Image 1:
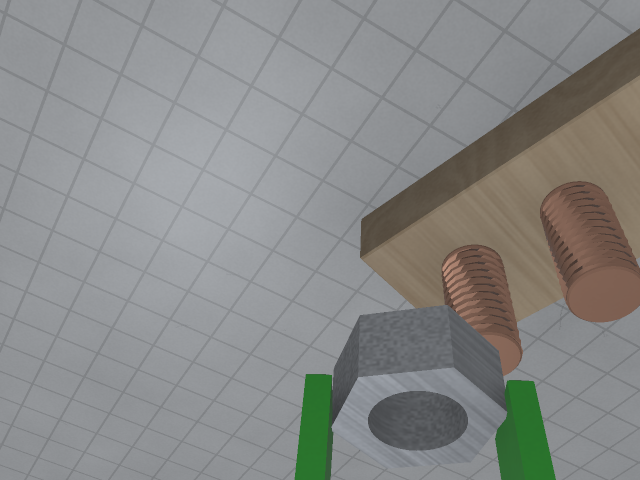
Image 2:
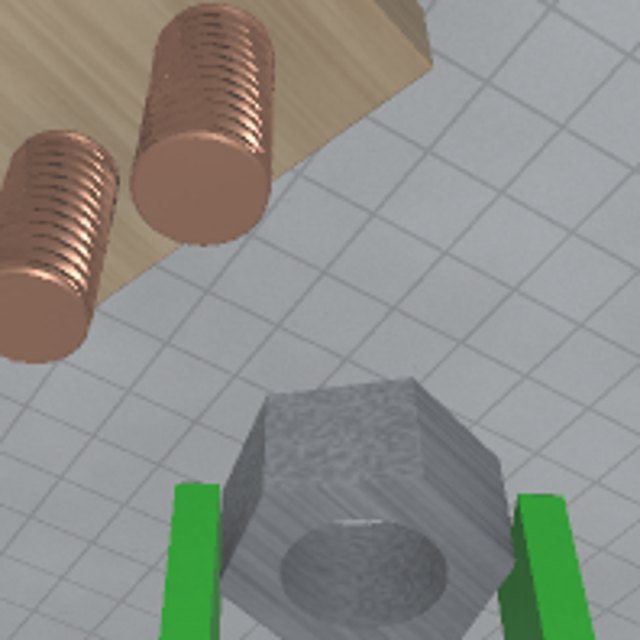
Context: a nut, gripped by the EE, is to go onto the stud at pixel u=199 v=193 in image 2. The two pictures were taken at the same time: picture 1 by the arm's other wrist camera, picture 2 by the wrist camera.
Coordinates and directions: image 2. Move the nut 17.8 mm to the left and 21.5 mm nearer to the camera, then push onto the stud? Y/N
Yes. It's already straight, so go ahead.
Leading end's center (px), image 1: (414, 358)
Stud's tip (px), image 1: (486, 358)
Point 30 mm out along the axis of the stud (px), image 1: (505, 479)
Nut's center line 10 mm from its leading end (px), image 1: (416, 404)
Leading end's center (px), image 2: (358, 472)
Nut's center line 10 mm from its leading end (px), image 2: (361, 546)
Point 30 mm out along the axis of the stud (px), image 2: (177, 386)
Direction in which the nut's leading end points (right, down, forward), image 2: [0.06, -0.59, 0.81]
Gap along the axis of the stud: 20.4 mm
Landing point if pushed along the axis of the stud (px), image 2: (351, 343)
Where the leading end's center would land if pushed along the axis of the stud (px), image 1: (410, 282)
